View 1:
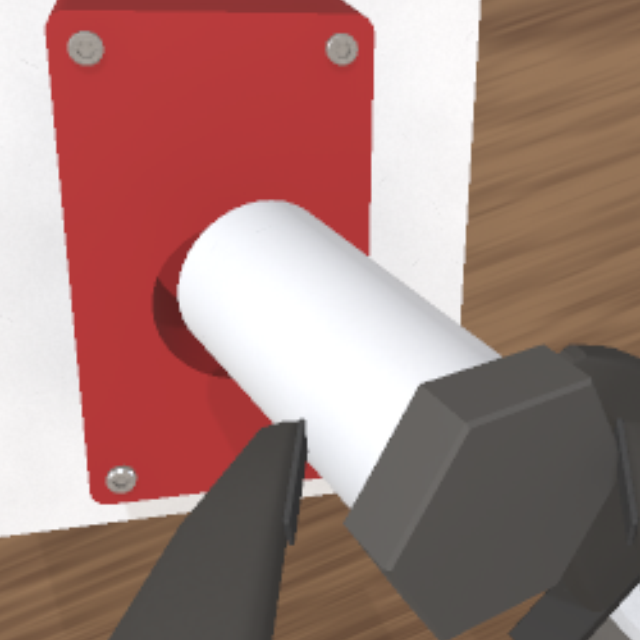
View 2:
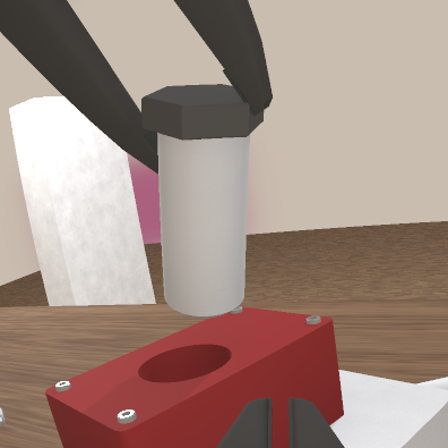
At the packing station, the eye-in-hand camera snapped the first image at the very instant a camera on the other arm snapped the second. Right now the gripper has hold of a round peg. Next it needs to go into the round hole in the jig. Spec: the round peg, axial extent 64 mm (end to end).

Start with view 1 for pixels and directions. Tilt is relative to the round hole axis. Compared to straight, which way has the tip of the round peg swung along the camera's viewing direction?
Toward the camera
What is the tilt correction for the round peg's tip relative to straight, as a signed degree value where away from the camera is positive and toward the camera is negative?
+9°
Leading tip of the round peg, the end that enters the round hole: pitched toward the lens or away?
Toward the lens
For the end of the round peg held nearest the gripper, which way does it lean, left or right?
right
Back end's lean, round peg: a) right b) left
a
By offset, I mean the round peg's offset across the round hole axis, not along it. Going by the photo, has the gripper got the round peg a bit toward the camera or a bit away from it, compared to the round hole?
A bit toward the camera, 12.1 mm.
